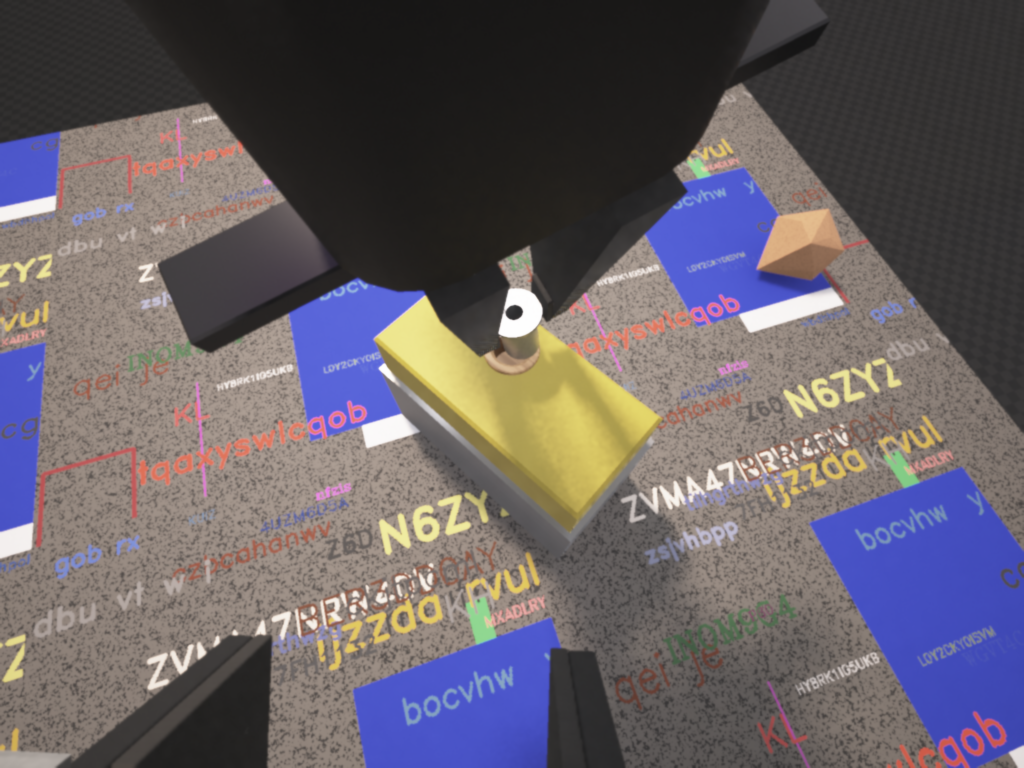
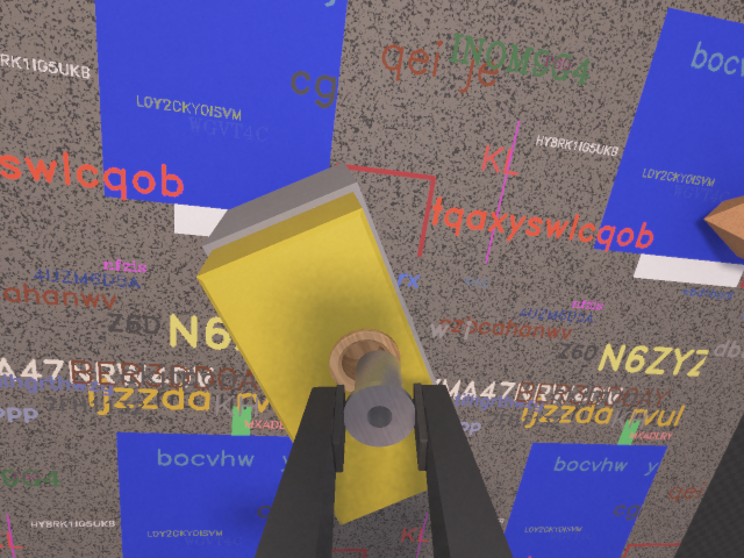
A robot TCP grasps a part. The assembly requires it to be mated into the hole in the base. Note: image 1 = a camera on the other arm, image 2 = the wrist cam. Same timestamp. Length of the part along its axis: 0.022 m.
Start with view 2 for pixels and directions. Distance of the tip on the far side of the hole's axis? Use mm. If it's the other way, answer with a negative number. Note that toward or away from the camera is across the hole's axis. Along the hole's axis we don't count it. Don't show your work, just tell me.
2
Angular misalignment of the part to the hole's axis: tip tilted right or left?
right
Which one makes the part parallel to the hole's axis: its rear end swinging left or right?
right
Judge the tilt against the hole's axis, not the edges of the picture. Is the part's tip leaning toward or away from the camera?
It's leaning away from the camera.
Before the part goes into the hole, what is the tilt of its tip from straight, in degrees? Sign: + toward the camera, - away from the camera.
-3°
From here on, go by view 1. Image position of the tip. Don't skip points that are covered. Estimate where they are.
(521, 343)
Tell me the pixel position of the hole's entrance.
(511, 347)
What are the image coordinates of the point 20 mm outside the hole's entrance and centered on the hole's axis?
(511, 317)
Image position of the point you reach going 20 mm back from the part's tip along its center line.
(514, 315)
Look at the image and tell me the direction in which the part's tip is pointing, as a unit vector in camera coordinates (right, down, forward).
[0.13, 0.39, 0.91]
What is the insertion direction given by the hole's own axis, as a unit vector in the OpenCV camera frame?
[0.00, 0.43, 0.90]
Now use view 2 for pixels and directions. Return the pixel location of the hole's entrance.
(365, 364)
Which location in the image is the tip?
(378, 370)
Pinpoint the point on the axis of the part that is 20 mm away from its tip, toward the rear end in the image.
(379, 412)
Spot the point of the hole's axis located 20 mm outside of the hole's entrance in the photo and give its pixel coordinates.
(375, 405)
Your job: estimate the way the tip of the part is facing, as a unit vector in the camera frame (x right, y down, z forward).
[0.00, -0.34, 0.94]
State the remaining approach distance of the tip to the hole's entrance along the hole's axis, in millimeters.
2 mm
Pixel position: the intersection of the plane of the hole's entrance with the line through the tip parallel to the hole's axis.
(377, 366)
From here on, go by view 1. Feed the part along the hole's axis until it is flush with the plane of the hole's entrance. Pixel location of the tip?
(521, 346)
